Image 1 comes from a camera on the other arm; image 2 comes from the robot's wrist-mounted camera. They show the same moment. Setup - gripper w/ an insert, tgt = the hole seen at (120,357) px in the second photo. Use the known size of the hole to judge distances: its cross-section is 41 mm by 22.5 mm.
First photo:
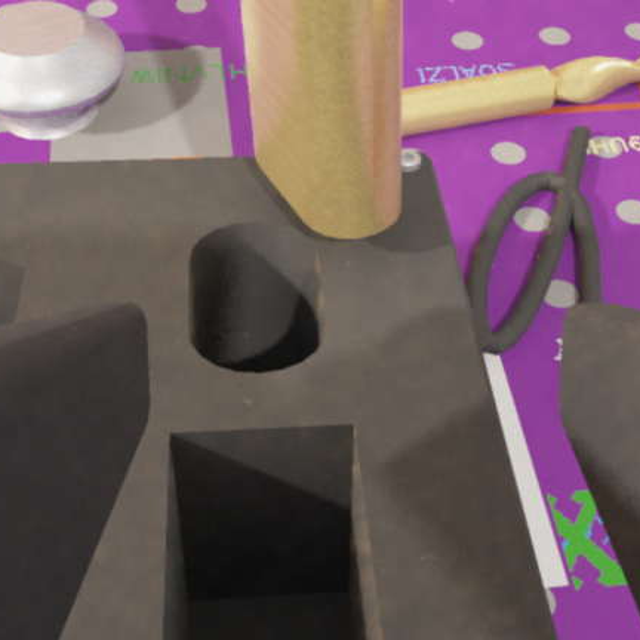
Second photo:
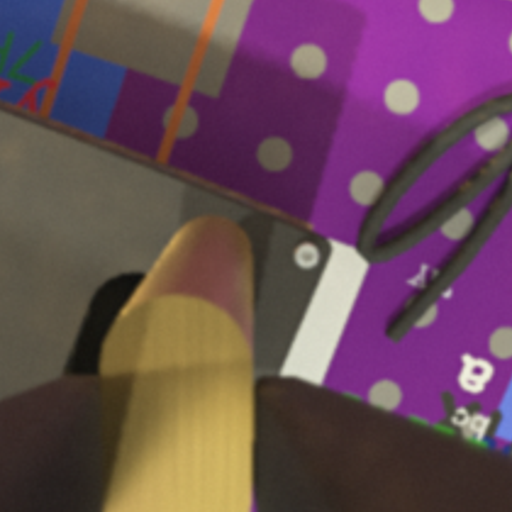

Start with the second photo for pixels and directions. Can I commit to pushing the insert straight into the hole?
Not yet. Swing the insert's back end 4 degrees right, pivoting on its tip. Twist it 22 degrees clockwise, as seen from its back end. Move the insert 20.7 mm left and 15.1 mm down in the image. Then guide it straight in.
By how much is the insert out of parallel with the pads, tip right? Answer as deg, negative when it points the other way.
+4
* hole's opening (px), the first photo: [255, 291]
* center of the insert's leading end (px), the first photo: [326, 179]
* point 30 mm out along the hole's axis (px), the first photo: [249, 136]
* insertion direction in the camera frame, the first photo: [-0.02, 0.75, 0.66]
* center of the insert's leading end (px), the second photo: [211, 296]
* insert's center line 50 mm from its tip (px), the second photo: [201, 339]
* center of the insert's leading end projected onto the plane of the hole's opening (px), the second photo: [210, 292]
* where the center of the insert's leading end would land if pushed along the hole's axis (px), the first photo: [326, 214]
